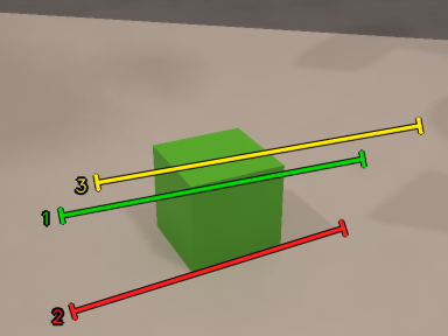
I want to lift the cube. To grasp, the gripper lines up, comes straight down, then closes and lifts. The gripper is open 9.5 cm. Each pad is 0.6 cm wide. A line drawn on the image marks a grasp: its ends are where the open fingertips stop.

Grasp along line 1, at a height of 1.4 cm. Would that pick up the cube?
Yes
